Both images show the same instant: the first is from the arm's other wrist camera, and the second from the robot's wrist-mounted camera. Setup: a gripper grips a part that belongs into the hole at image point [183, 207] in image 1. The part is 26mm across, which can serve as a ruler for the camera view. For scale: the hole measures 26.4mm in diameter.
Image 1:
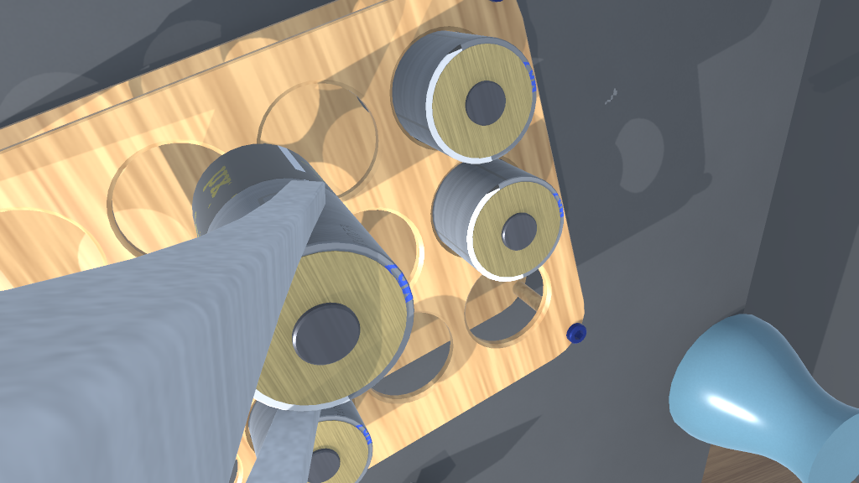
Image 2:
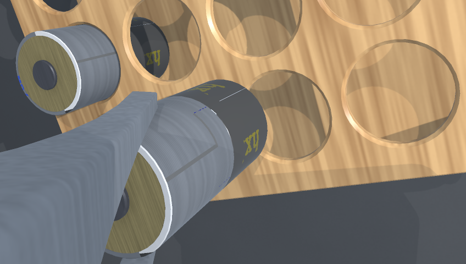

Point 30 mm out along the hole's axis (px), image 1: (195, 261)
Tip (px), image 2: (224, 125)
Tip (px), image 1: (260, 206)
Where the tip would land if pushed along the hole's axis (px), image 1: (253, 193)
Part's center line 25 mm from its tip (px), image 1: (286, 256)
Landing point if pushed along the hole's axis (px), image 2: (237, 115)
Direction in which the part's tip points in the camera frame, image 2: [0.40, -0.27, 0.87]
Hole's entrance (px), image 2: (282, 118)
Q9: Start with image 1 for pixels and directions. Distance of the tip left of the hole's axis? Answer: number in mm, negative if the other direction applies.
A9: -14.0
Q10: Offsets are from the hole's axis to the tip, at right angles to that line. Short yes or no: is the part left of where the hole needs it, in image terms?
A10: No
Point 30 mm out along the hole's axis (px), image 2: (241, 155)
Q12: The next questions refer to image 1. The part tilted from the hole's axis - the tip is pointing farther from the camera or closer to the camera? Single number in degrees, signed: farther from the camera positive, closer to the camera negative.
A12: -2
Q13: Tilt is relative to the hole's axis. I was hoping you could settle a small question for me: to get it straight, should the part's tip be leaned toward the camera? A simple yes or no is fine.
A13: No
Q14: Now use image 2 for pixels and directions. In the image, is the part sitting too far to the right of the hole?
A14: No
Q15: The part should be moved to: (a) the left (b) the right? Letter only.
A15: b
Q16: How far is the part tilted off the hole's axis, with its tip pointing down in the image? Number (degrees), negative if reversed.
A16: 2
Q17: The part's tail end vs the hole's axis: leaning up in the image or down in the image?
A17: Up
